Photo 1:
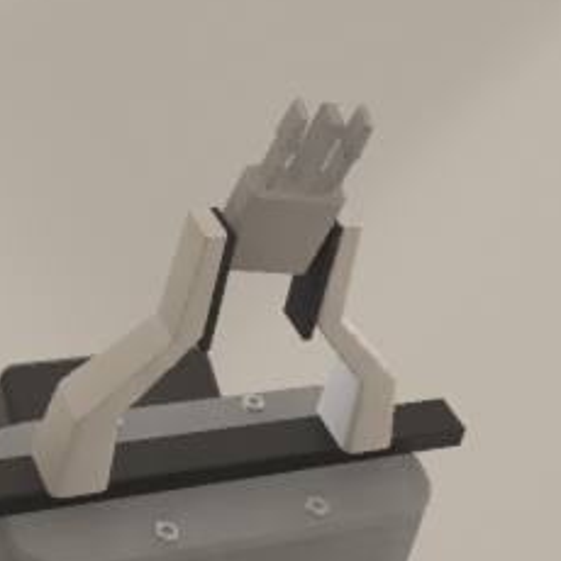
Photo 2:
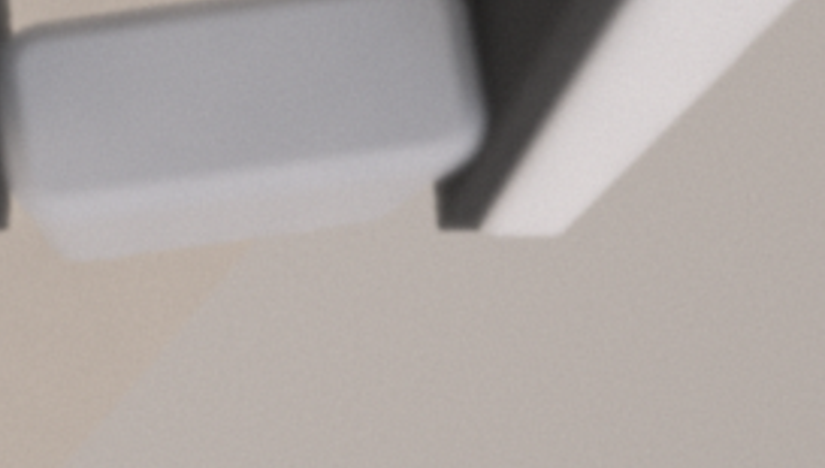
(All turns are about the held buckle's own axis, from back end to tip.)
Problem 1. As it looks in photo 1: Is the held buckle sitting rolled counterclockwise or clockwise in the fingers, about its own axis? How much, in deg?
Clockwise, 7.9 deg
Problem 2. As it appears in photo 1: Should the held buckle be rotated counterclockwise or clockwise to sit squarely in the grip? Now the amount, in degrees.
Counterclockwise, 7.9 deg
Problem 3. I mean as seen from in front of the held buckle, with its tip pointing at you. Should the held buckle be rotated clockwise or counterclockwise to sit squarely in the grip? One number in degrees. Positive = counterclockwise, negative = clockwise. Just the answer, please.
7.9
